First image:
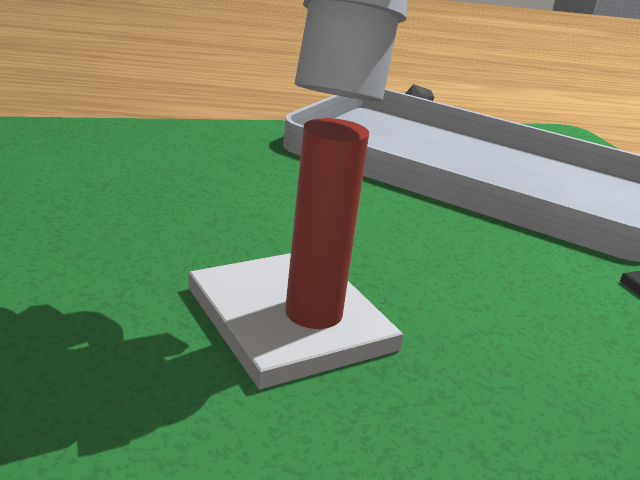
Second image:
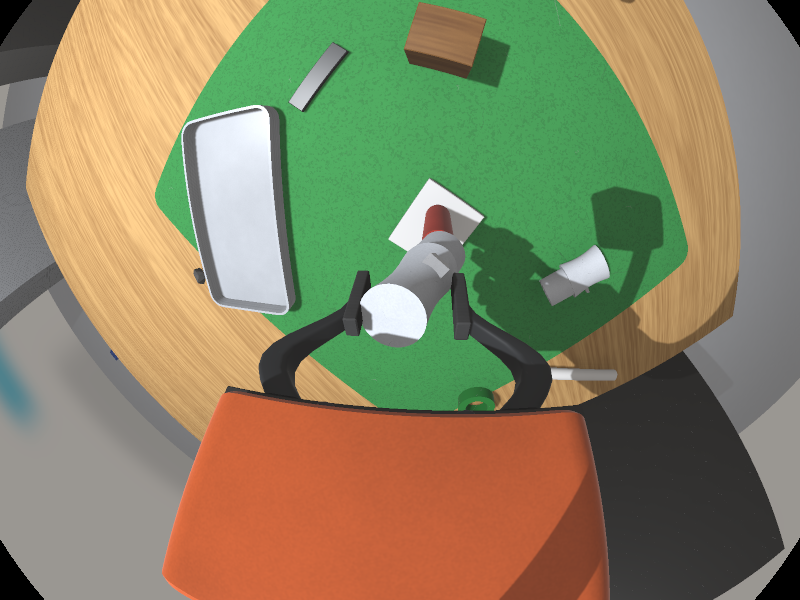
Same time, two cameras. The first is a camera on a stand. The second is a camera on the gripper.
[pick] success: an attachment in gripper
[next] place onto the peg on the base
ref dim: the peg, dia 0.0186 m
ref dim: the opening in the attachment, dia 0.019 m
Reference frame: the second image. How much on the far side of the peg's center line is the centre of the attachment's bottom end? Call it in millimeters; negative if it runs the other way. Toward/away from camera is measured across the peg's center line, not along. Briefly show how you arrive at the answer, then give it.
The second image: leading end at [442, 253], peg at [438, 245]
The first image: leading end at [338, 93], peg at [336, 129]
Let g be the gap along the axis, d the offset away from the second image's camera, and s the offset to the right in the second image
s ≈ 2.4 mm
In the second image it looks 3.7 mm out along the axis: 0.35 g + 0.94 d - 0.02 s = 3.7
In the first image it looks 9.7 mm out along the axis: 0.95 g + 0.11 d - 0.31 s = 9.7
Solving: g = 11.0 mm, d = -0.1 mm
So: -0.1
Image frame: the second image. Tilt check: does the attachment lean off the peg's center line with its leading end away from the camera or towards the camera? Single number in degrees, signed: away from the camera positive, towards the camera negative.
-3
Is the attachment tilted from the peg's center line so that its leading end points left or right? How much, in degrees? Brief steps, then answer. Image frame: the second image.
Leading end at [442, 253]
50 mm back along its center line: [399, 307]
If it were straight, that would be at [444, 305]
The difference has a component of 45.5 px left
At about 2.68 px/mm, that's 45.5 / 2.68 = 17.0 mm
Its tail end leans asin(17.0 / 50) = 20° that way, so its leading end points right
So: Right, 20°
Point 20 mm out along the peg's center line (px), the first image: [345, 58]
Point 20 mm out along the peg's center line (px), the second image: [438, 260]
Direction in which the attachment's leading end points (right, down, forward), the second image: [0.44, -0.52, 0.73]
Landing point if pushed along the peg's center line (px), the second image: [442, 245]
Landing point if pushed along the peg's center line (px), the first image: [333, 131]
